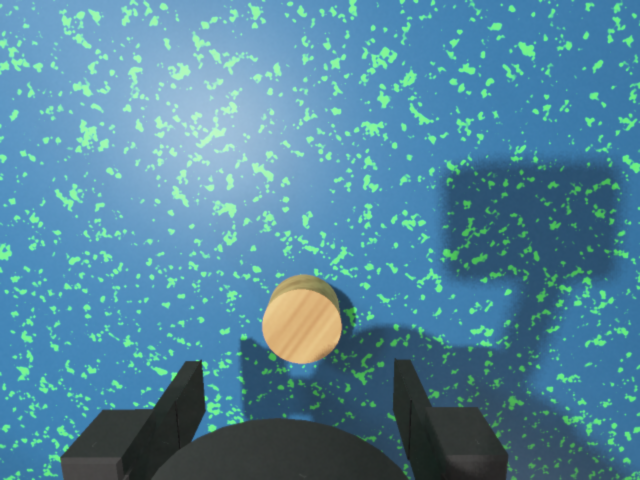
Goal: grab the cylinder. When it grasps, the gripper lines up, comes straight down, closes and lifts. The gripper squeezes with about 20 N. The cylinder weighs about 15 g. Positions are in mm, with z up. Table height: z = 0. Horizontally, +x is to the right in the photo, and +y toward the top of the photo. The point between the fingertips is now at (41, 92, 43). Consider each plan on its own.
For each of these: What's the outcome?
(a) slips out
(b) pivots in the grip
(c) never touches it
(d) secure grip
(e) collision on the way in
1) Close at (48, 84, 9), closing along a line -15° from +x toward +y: a
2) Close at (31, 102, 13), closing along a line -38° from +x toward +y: d
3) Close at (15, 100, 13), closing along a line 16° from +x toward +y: e
